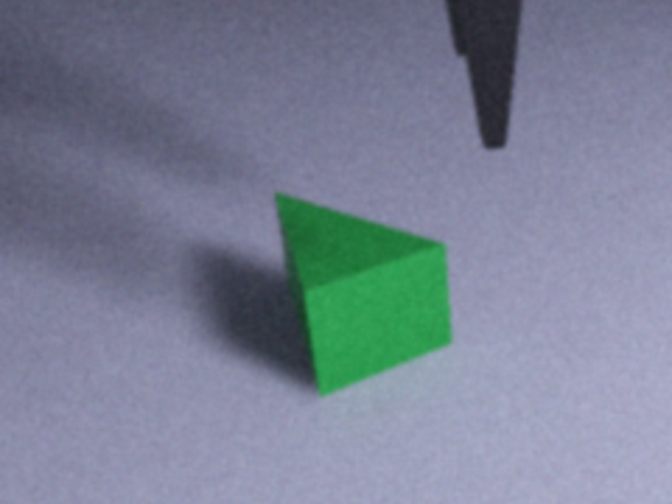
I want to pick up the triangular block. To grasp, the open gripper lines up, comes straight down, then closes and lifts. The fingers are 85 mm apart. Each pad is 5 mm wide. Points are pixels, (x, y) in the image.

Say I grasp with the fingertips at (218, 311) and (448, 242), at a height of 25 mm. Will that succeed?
Yes
